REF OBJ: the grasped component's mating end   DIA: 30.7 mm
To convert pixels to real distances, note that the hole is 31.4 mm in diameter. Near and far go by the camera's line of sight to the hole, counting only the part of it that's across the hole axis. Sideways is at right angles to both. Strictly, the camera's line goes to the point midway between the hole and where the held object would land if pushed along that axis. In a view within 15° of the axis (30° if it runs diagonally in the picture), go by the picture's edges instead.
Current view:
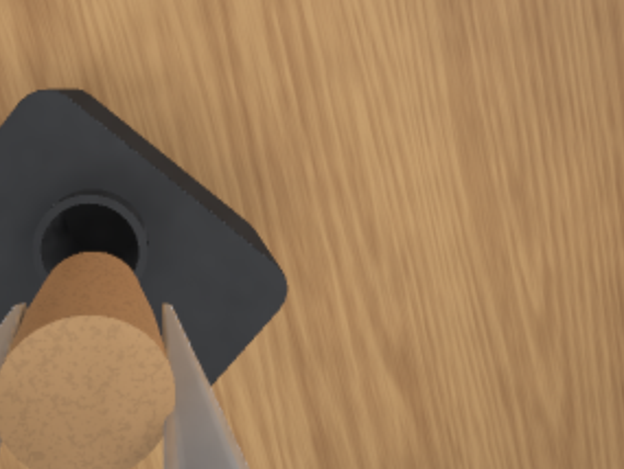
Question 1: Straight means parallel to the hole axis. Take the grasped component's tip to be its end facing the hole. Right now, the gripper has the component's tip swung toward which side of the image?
Left

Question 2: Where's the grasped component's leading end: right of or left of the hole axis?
Right

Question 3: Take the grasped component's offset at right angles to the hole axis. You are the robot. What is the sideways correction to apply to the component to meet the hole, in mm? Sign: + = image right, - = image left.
-5.3 mm

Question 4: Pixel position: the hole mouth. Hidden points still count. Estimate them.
(89, 251)

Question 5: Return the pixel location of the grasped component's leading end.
(91, 299)

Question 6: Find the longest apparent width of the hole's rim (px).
98 px

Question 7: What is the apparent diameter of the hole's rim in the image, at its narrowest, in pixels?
94 px

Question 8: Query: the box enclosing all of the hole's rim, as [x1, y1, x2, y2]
[40, 203, 138, 298]

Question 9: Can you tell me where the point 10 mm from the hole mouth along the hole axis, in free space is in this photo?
(85, 262)

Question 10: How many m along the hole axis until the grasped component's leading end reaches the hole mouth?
0.0276 m

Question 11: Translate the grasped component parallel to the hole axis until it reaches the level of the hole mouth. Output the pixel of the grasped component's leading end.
(103, 262)
